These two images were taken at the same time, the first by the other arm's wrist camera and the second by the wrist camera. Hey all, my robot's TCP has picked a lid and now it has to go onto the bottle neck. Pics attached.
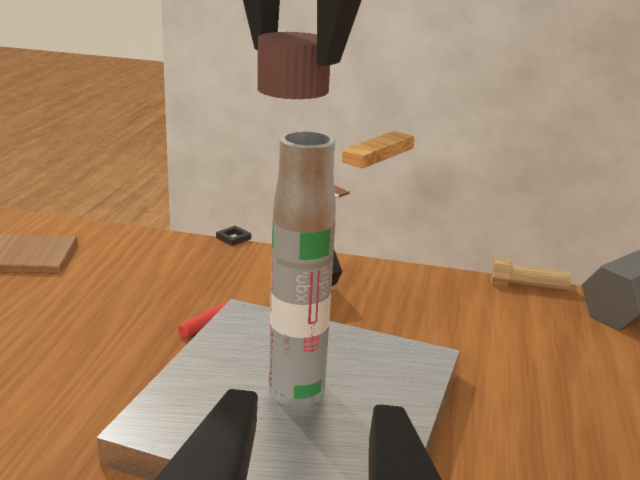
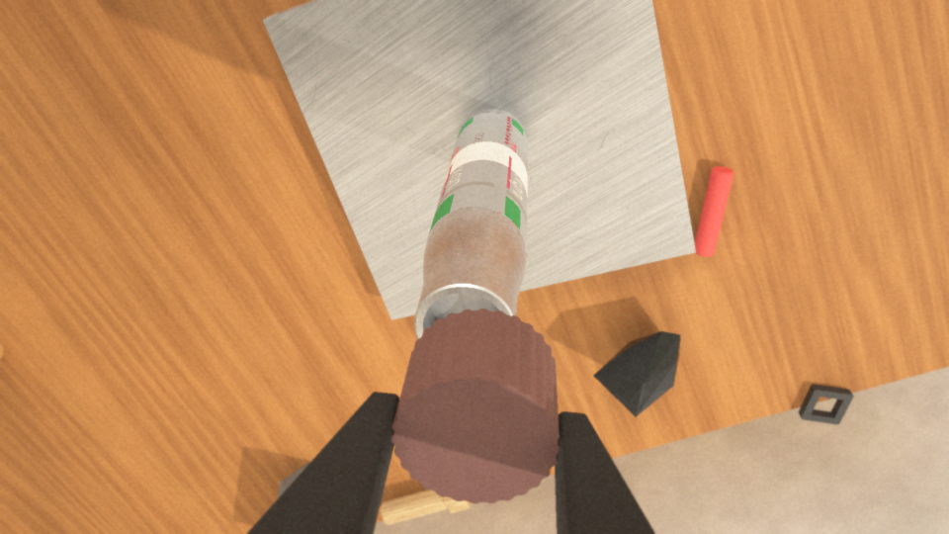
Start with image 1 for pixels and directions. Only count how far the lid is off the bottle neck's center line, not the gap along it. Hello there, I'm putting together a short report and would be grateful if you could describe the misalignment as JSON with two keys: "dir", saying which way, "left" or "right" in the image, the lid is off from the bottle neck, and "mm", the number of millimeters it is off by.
{"dir": "left", "mm": 5.8}
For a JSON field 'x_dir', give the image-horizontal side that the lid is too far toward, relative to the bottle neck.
left
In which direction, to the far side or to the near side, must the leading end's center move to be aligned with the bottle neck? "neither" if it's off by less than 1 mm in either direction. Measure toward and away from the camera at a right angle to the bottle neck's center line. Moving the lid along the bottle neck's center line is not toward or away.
neither
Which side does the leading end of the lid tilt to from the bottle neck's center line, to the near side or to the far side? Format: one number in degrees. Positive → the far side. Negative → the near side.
0
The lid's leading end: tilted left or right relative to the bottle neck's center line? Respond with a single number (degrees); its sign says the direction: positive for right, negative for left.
0
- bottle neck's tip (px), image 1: [307, 138]
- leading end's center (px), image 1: [293, 90]
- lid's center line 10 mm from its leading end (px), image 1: [294, 61]
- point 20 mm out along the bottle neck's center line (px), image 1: [309, 83]
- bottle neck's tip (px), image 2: [464, 328]
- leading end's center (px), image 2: [482, 370]
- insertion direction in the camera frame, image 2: [0.07, -0.49, 0.87]
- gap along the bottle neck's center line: 17.2 mm
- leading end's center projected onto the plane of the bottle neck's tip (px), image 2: [488, 314]
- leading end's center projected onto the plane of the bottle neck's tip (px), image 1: [291, 137]
